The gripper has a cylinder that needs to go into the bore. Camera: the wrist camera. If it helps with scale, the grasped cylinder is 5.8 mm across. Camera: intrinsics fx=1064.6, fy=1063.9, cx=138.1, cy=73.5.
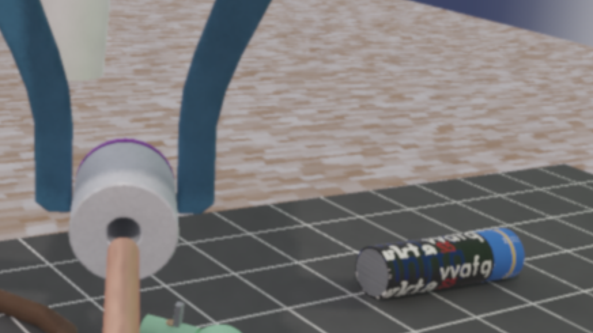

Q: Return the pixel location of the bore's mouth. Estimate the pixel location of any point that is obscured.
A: (123, 233)
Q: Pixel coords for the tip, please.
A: (123, 251)
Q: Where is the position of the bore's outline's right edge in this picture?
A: (141, 234)
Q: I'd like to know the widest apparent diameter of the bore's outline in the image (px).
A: 35
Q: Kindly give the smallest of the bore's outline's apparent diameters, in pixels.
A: 31
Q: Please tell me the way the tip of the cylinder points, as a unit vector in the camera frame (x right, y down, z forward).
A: [0.00, -0.31, 0.95]
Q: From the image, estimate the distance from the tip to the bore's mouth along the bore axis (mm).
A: 7.0
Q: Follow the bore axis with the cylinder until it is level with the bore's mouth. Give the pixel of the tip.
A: (123, 233)
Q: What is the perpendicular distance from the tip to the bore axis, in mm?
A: 0.0
